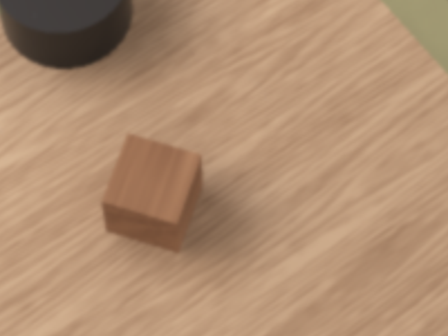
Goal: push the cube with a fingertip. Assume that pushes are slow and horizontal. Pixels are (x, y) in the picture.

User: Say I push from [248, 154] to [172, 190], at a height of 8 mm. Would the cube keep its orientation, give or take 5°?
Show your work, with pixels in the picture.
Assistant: In the picture, it goes mostly left.
The center of mass is at [153, 193]. Projected to the push's height, it's at [154, 201].
The push's line passes through the center of mass.
Pushing left, through the center of mass, slides it with almost no turn.
Answer: Yes.
